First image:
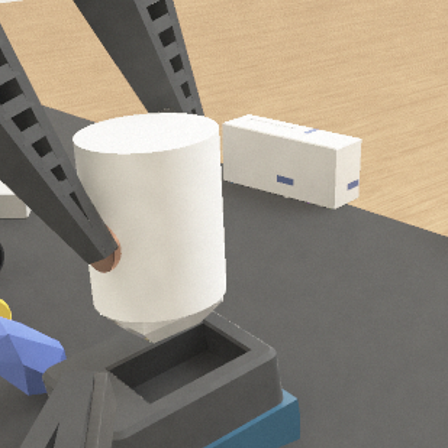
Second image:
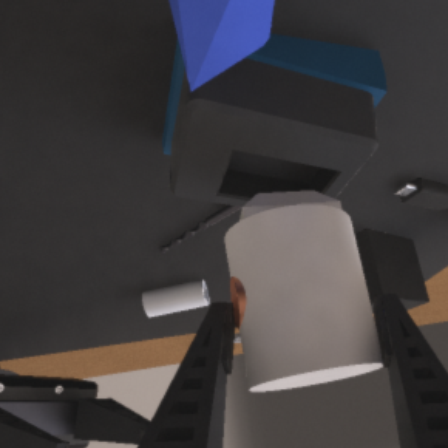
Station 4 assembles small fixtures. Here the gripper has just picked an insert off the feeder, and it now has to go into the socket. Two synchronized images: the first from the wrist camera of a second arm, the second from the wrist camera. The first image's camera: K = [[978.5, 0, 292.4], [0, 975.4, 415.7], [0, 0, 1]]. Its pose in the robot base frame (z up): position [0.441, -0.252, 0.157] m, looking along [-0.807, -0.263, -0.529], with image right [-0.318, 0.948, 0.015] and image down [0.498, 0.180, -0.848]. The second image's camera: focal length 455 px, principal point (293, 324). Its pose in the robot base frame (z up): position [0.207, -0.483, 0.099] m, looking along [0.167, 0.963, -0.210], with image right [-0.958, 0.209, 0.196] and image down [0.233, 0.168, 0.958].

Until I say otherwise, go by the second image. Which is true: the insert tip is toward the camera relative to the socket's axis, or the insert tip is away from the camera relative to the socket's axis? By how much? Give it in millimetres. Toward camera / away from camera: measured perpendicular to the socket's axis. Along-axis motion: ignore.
Toward, 3.9 mm
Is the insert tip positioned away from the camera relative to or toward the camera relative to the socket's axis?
Toward
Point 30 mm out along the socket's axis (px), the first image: (155, 263)
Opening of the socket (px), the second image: (276, 183)
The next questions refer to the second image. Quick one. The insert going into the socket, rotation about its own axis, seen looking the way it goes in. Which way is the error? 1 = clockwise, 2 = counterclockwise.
2
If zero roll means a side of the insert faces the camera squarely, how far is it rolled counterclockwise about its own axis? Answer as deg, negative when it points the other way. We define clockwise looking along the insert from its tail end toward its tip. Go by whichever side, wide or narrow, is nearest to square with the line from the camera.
-16
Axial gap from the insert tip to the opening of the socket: 8.7 mm
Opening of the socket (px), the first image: (177, 359)
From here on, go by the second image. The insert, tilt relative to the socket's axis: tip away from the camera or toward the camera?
Toward
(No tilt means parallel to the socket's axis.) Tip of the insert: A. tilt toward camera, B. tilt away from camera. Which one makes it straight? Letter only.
B
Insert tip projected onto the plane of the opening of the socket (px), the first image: (170, 352)
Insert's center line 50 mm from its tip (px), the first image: (148, 145)
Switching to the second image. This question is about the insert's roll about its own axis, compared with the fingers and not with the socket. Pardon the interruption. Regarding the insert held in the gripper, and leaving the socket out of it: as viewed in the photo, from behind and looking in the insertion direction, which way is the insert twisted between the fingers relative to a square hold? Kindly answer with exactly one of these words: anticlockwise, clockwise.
clockwise
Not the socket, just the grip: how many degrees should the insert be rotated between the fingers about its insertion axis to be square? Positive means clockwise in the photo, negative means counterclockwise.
-14°
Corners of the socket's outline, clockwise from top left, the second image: (234, 151), (338, 172), (309, 209), (218, 194)
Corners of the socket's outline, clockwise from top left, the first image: (108, 368), (202, 320), (247, 350), (150, 401)
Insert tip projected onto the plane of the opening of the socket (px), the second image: (281, 176)
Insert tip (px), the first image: (163, 326)
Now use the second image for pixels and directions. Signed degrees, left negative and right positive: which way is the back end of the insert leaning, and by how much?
+8°
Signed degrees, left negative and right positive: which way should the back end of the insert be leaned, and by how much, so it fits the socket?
-8°
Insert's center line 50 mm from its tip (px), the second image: (315, 366)
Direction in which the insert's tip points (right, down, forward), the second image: [-0.18, -0.96, 0.23]
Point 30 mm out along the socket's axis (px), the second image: (279, 274)
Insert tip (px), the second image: (282, 201)
